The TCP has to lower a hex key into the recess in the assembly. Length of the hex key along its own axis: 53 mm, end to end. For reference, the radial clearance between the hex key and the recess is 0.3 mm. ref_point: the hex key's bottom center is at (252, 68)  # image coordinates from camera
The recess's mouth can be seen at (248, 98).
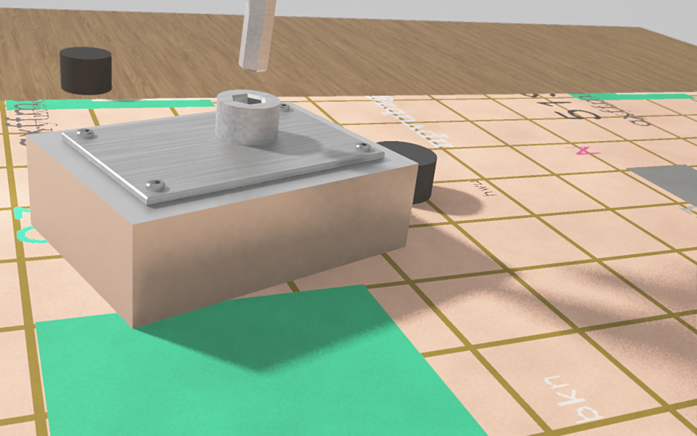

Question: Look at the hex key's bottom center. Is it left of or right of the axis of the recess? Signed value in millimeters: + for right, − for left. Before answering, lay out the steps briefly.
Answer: Bottom at (252, 68), recess at (248, 98)
Gap along the axis ≈ 10.6 mm
Pushed straight in, it lands at (250, 99)
Its miss has a component of 1.7 px right
Scale that way ≈ 3.0 px/mm
Offset = 1.7 / 3.0 = 0.6 mm
So: +0.6
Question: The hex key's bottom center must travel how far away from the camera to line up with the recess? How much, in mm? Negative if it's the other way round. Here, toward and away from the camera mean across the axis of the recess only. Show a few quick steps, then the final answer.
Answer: Bottom at (252, 68), recess at (248, 98)
Gap along the axis ≈ 10.6 mm
Pushed straight in, it lands at (250, 99)
Its miss has a component of 0.8 px towards the camera
Scale that way ≈ 0.86 px/mm
Offset = 0.8 / 0.86 = 0.9 mm
So: +0.9
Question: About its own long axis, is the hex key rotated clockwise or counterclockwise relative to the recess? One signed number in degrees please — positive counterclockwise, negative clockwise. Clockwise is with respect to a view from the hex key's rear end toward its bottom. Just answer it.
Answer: +13
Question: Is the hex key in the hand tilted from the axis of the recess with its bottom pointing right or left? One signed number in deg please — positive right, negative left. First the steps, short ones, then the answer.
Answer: Bottom at (252, 68)
20 mm back along its center line: (260, 7)
If it were straight, that would be at (256, 7)
The difference has a component of 4.1 px right
At about 3.15 px/mm, that's 4.1 / 3.15 = 1.3 mm
Its rear end leans asin(1.3 / 20) = 4° that way, so its bottom points left
So: -4
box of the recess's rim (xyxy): [235, 94, 262, 103]
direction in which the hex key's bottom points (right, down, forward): [-0.17, 0.91, 0.37]
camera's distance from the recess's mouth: 27.5 cm
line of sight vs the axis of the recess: 73 degrees
